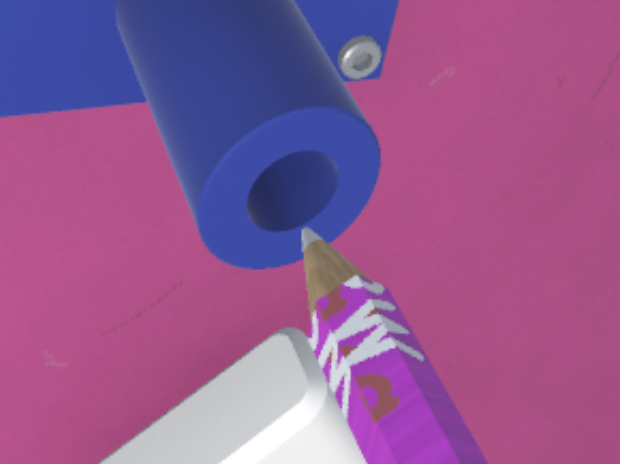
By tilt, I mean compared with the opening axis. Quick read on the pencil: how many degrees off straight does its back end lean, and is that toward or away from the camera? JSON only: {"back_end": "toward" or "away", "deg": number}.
{"back_end": "toward", "deg": 2.2}
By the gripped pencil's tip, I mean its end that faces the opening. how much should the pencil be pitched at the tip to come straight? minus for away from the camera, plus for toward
+2.2°
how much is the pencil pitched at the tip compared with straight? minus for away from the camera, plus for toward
-2.2°
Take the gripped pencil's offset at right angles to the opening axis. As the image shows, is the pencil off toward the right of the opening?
No
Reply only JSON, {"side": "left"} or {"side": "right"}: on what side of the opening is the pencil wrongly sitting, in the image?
{"side": "left"}
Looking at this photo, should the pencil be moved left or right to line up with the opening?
It should be moved right.
